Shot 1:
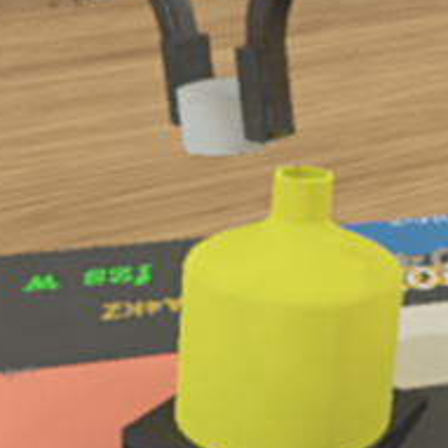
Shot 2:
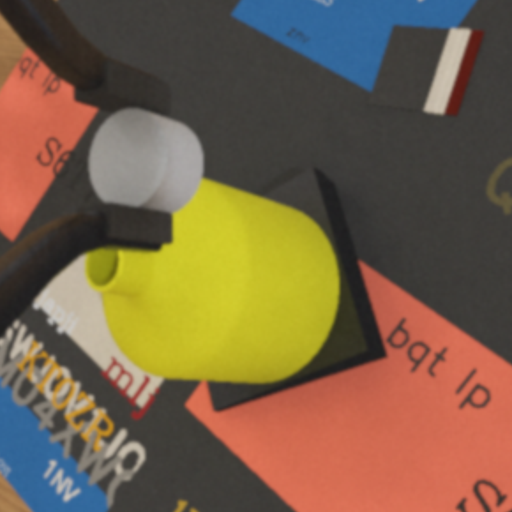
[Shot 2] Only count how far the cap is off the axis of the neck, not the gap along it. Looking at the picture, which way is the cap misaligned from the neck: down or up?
Up

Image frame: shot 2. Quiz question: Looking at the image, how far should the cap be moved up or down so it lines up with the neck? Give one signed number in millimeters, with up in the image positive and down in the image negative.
-24.2 mm

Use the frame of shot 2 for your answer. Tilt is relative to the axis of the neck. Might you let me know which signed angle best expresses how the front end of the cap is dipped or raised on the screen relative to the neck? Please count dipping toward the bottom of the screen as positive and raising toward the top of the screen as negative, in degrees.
-4°

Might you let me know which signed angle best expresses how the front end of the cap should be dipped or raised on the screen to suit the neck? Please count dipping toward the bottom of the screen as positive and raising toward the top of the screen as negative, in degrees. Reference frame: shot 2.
+4°

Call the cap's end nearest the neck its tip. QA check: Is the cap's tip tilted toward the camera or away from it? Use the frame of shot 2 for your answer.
The tip is tilted 9° away from the camera.

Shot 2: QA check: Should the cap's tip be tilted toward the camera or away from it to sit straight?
The tip should be tilted 9° toward the camera.

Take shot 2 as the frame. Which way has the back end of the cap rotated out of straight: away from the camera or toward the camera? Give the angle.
Toward the camera, 9°

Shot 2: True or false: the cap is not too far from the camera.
True
